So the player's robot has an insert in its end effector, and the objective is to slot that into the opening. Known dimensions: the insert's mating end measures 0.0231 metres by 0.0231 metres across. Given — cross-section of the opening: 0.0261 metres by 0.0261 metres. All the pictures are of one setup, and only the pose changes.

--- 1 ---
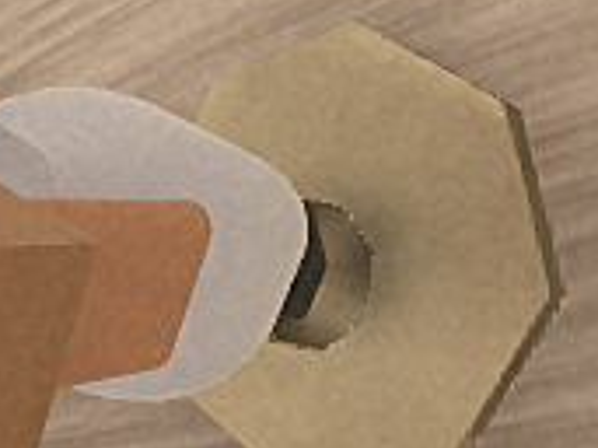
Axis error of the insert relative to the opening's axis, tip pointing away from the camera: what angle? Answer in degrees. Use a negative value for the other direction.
-3
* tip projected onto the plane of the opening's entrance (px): (295, 264)
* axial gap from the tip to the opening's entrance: 7.2 mm

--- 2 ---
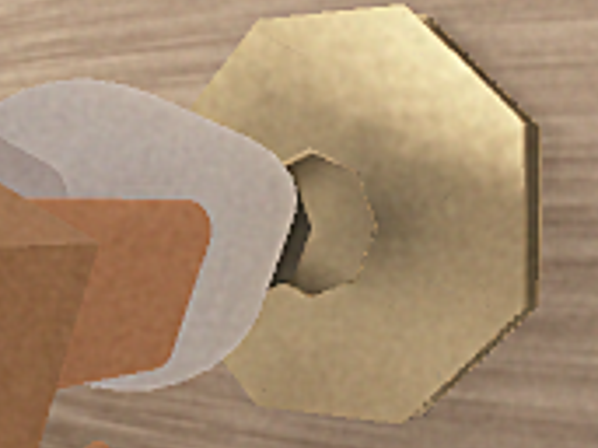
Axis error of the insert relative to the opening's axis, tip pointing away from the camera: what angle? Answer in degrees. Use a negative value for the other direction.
0
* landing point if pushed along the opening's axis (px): (309, 225)
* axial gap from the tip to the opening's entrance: 19.5 mm

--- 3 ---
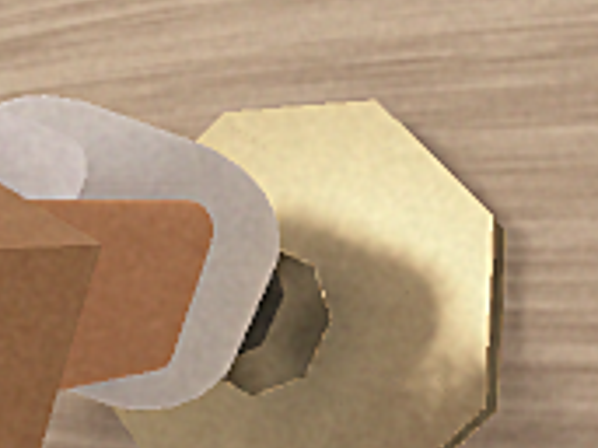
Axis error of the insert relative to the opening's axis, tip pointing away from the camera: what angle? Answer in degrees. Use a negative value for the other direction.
0
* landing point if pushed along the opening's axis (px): (246, 304)
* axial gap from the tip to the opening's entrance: 8.8 mm

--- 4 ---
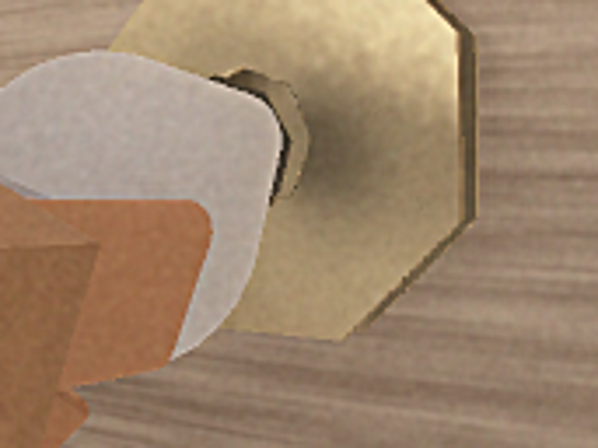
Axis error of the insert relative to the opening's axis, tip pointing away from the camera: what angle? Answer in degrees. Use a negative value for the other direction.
+4
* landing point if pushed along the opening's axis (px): (267, 141)
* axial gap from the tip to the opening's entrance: 12.6 mm

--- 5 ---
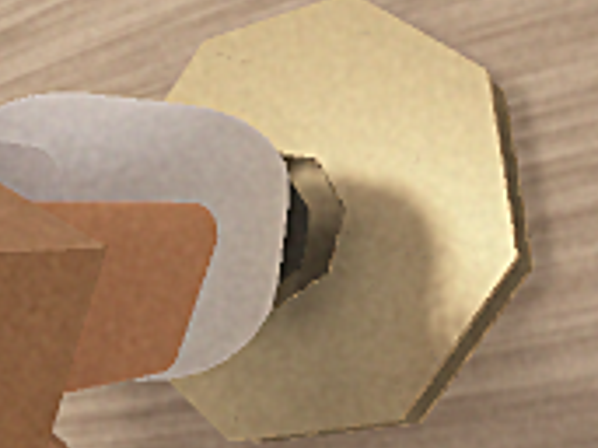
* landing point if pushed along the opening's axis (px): (262, 230)
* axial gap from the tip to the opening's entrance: 2.9 mm

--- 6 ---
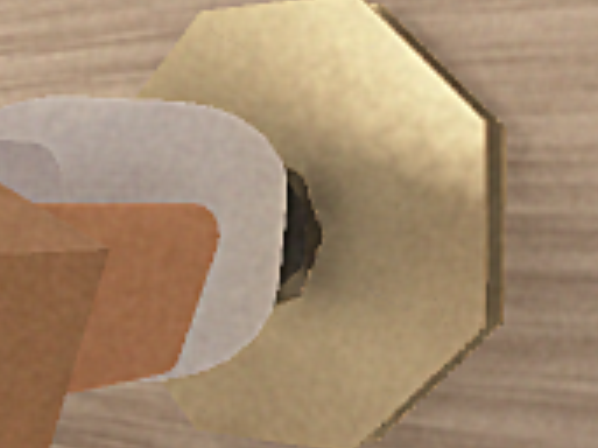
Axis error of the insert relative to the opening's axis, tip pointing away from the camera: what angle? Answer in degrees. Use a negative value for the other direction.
0
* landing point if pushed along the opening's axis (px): (252, 230)
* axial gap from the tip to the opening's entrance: 0.1 mm

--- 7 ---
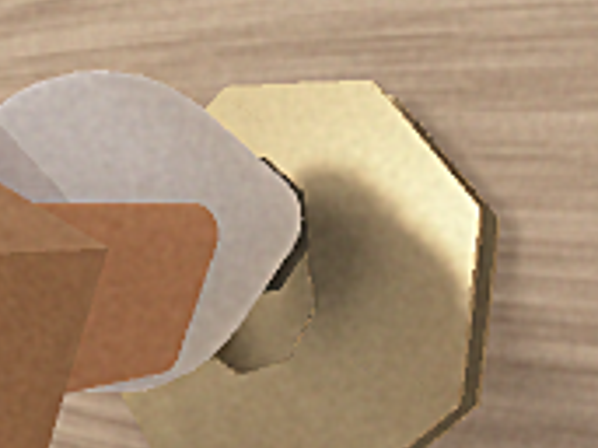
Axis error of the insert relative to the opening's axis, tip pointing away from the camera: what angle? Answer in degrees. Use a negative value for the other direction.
+3
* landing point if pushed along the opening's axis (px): (276, 234)
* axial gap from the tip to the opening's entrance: 7.7 mm

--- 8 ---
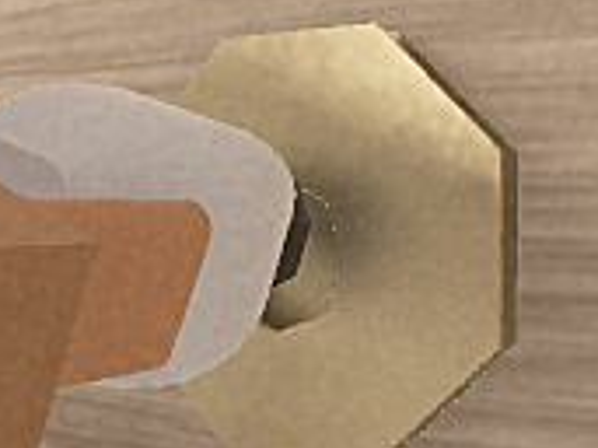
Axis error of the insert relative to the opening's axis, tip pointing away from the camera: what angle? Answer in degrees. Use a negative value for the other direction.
0
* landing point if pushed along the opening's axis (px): (276, 226)
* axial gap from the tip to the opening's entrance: 7.5 mm
